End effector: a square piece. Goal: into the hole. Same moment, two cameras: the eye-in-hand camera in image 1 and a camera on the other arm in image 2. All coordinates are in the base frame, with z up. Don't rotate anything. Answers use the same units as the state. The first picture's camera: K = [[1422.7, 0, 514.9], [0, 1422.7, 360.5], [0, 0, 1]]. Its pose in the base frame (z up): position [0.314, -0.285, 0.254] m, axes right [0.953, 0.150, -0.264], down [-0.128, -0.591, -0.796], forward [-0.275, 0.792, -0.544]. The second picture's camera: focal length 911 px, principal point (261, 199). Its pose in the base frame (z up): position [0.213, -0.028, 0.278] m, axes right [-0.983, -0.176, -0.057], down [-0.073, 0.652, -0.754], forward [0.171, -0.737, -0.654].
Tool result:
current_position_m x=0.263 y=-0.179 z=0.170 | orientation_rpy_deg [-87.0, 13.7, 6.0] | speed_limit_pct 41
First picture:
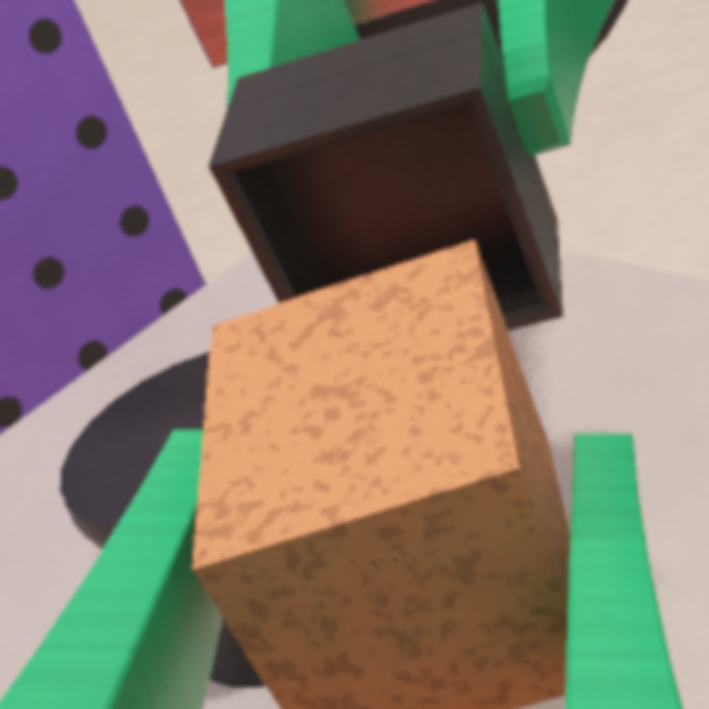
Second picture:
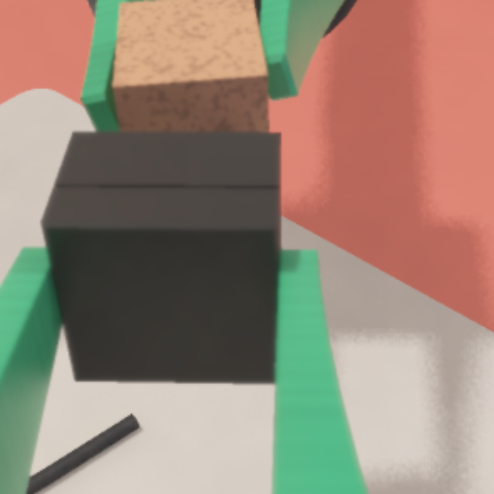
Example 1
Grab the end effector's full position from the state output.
x=0.263 y=-0.179 z=0.170
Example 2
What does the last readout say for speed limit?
41%
